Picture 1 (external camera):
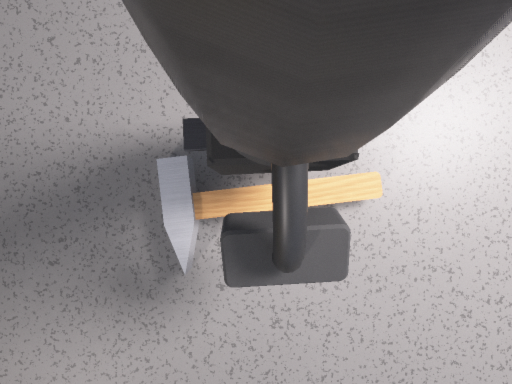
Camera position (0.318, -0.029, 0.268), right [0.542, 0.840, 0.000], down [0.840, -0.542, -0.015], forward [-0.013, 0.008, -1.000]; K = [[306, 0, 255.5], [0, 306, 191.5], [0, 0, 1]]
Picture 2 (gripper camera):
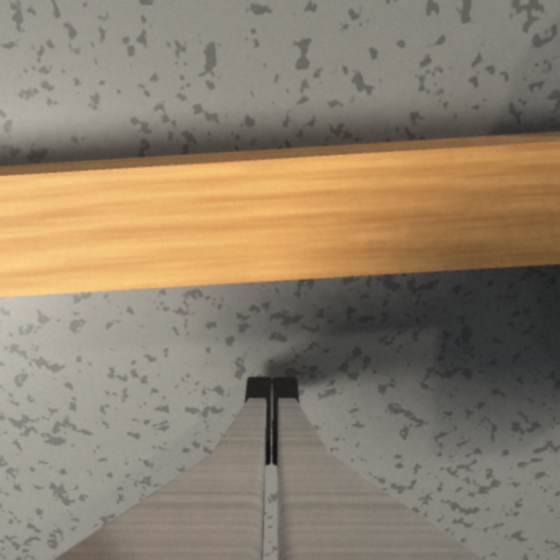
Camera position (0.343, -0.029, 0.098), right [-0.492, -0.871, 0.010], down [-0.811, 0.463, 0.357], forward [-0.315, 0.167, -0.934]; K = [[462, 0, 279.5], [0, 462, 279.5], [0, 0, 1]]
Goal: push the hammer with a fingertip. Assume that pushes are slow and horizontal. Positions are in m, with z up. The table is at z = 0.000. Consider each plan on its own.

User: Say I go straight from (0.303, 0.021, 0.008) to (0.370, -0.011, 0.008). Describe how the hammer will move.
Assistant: It slides, and turns clockwise by about 30° (seen from above).

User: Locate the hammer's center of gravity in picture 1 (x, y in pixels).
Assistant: (191, 203)

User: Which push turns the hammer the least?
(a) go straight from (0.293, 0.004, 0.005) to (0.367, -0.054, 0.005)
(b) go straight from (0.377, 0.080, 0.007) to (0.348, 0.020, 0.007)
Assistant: (b)

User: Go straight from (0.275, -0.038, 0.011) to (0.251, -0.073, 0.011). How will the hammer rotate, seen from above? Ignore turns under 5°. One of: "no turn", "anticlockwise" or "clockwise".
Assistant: anticlockwise

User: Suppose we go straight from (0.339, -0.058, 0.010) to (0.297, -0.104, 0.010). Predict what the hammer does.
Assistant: It slides, and turns clockwise by about 30° (seen from above).
